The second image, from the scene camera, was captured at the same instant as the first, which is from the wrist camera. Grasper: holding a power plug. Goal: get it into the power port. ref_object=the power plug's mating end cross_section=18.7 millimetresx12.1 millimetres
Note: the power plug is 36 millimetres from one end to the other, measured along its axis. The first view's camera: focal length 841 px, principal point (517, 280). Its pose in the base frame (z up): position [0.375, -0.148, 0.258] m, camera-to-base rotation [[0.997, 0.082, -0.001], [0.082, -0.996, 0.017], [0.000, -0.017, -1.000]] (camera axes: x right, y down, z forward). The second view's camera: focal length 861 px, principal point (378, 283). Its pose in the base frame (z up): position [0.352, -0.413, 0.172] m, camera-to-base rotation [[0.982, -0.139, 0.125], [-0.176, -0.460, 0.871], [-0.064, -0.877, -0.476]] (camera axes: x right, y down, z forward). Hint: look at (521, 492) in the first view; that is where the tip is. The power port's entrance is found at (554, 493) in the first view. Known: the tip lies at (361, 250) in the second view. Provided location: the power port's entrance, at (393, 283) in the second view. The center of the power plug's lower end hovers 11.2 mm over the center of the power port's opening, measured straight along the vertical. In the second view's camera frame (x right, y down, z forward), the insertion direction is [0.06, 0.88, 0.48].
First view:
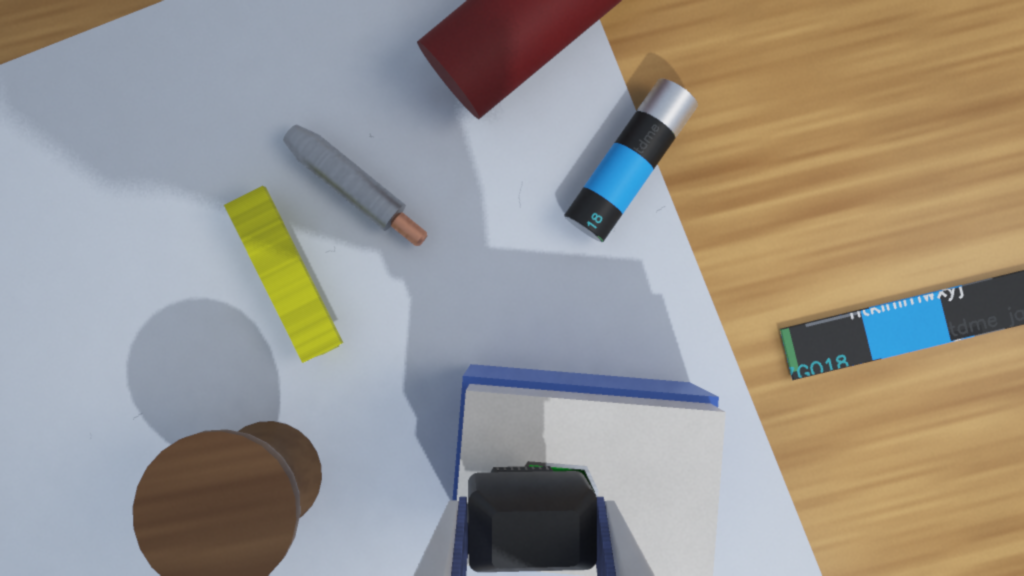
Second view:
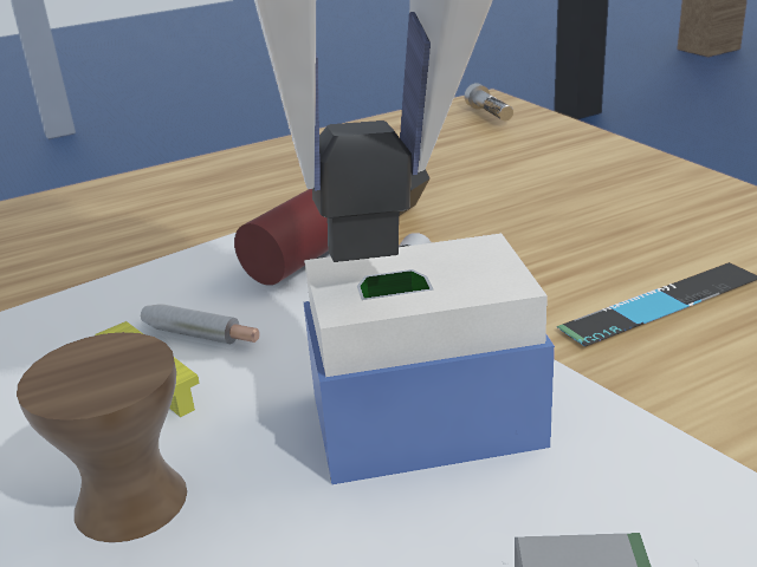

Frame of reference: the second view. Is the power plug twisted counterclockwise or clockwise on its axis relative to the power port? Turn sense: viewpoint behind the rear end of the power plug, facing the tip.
counterclockwise

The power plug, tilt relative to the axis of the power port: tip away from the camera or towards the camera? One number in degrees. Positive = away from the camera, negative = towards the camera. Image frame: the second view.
0
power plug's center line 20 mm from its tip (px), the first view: (528, 516)
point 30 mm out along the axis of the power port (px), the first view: (561, 527)
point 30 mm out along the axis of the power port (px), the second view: (387, 187)
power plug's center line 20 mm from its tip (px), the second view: (360, 184)
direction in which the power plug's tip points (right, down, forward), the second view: [0.00, 0.88, 0.47]
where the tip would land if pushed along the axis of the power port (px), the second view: (363, 284)
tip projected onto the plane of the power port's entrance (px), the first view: (521, 481)

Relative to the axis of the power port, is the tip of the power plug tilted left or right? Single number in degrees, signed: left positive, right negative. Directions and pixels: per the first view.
+4

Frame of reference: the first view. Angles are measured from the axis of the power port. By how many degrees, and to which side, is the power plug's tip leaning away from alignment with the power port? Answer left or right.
4 degrees, left
